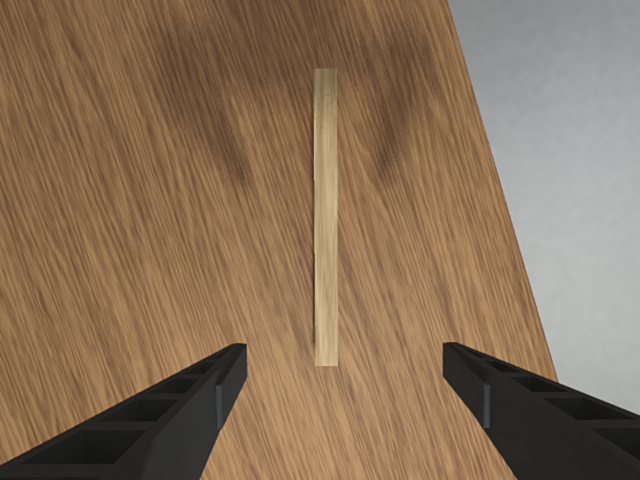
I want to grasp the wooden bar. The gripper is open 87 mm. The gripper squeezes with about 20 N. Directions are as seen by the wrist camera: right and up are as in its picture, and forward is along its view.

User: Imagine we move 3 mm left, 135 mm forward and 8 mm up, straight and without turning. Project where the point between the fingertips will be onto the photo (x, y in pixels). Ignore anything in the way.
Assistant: [329, 292]

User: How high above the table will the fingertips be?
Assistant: 38 mm

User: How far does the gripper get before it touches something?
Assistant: All the way

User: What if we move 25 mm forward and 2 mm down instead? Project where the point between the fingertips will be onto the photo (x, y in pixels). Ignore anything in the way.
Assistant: [341, 346]

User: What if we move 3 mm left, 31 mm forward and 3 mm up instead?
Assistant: [335, 332]

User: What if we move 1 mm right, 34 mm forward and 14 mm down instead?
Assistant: [341, 362]

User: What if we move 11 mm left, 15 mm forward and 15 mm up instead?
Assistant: [319, 317]

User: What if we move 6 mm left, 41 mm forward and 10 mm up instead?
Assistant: [328, 316]

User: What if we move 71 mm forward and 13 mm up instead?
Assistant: [336, 300]

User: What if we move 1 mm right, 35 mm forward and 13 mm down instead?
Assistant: [341, 360]

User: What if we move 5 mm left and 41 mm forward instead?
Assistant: [329, 333]
